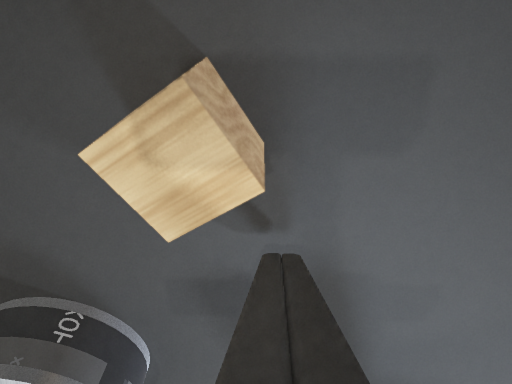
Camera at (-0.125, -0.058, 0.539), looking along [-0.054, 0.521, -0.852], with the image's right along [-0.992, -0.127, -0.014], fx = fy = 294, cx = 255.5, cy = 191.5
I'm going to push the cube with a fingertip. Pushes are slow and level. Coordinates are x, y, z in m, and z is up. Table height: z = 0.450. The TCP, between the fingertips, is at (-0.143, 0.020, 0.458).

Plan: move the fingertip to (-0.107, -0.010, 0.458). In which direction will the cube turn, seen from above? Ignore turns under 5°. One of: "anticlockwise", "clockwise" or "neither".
clockwise
